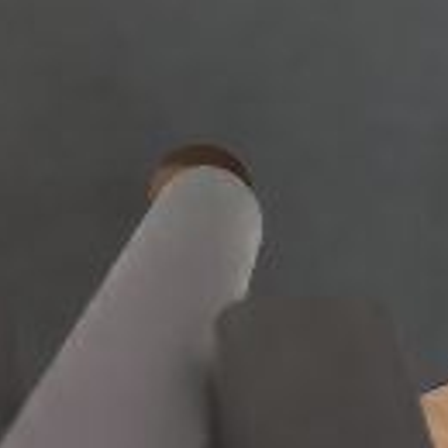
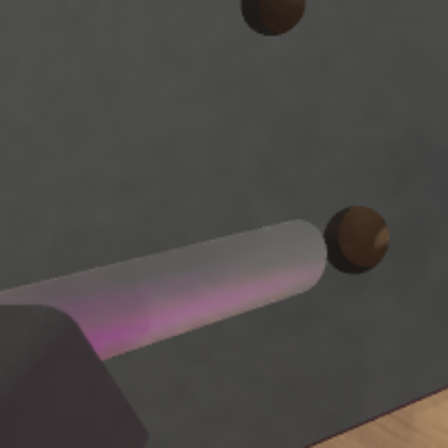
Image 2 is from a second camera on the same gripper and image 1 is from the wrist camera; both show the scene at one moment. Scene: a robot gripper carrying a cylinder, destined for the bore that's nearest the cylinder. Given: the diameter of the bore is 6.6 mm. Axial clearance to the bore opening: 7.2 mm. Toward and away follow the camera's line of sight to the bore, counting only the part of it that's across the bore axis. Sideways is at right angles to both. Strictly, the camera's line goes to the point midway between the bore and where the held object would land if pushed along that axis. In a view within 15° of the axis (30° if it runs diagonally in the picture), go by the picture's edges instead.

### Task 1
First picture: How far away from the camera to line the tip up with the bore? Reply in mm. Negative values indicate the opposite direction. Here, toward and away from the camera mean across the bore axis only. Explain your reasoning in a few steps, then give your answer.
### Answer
The first picture: tip at (209, 219), bore at (201, 196)
The second picture: tip at (303, 254), bore at (355, 239)
Let g be the gap along the axis, d the offset away from the first picture's camera, and s the offset to the right in the first picture
s ≈ 0.2 mm
In the first picture it looks 1.3 mm out along the axis: 0.28 g + 0.96 d = 1.3
In the second picture it looks 3.9 mm out along the axis: 0.58 g + 0.16 d - 0.8 s = 3.9
Solving: g = 7.2 mm, d = -0.7 mm
Answer: 0.7

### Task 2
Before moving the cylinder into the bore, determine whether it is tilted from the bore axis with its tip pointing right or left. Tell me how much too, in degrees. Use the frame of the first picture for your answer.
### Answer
10° right

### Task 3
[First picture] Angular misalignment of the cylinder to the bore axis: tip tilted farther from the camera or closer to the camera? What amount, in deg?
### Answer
5° farther
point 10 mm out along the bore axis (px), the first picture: (212, 248)
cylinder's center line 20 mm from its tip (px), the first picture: (156, 336)
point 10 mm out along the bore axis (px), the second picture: (279, 273)
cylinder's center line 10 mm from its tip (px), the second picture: (190, 287)
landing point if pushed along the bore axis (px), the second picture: (356, 232)
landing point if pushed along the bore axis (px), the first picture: (201, 184)

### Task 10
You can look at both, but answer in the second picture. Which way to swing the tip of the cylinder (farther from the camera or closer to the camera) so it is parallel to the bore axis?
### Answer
farther
